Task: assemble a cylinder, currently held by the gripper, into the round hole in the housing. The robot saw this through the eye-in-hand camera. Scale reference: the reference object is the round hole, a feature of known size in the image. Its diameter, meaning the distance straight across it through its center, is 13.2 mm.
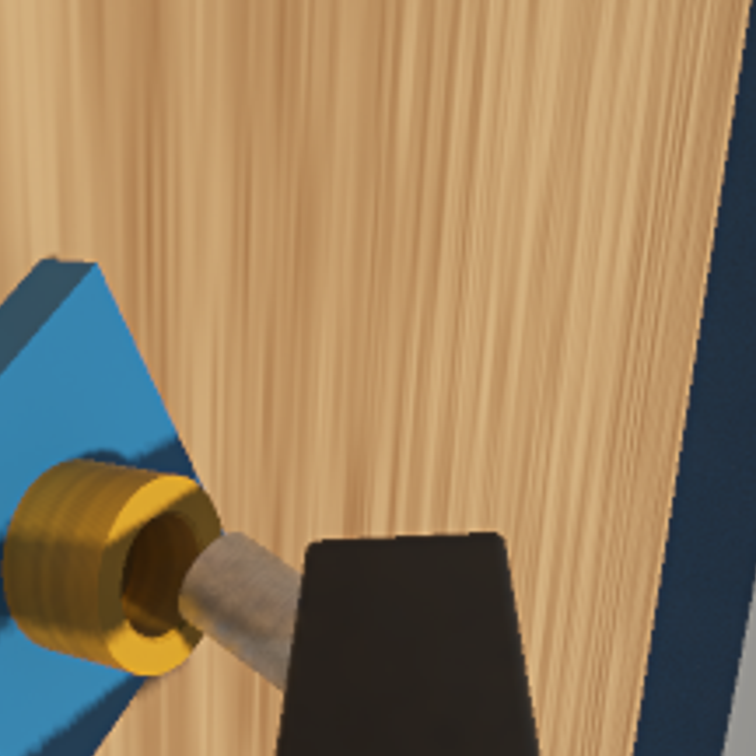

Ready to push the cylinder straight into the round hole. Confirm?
No. Tilt the cylinder's rear end 20.9° up in the image and 5.6° toward the camera, pivoting on its tip. Shift the cylinder 1.2 mm down in the image and 1.6 mm toward the camera. Then guide it straight in.
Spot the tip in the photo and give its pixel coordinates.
[215, 576]
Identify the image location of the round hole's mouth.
[165, 577]
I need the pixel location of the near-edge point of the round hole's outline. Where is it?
[126, 569]
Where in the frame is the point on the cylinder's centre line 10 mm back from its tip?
[286, 628]
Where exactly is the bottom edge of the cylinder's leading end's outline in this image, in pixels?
[189, 620]
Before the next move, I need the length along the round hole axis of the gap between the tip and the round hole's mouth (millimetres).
5.1 mm
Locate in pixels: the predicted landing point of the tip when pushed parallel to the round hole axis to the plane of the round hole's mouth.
[176, 568]
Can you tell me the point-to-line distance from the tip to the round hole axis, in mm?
2.0 mm
